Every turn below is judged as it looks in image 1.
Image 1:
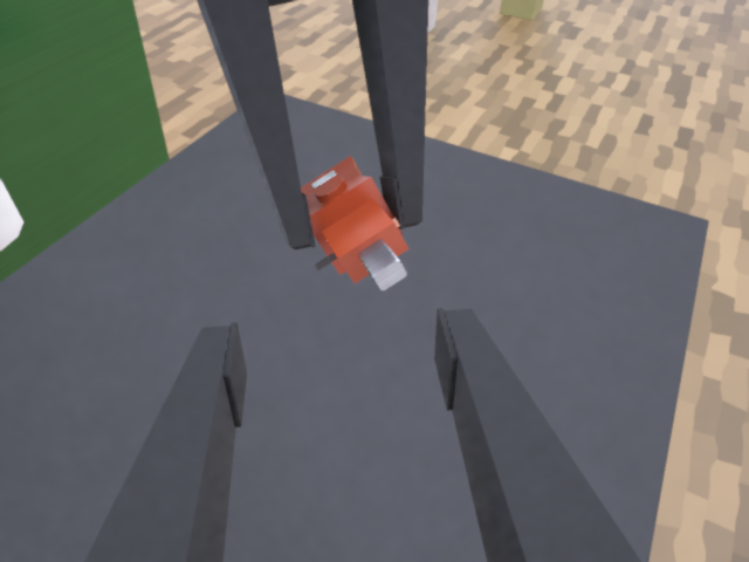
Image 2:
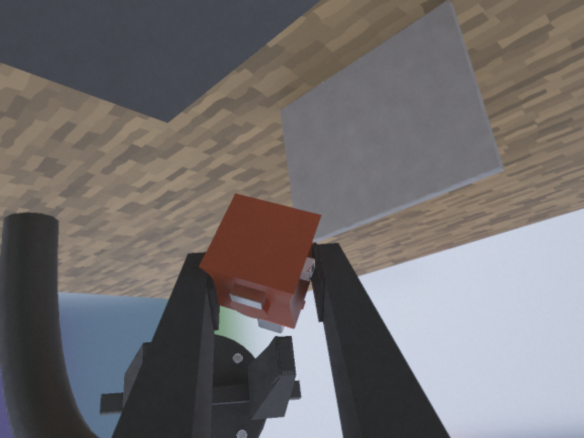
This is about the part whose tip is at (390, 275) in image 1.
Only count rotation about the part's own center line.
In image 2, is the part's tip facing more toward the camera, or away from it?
away
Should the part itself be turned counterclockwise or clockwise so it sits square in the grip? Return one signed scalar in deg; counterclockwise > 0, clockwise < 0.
-23.2
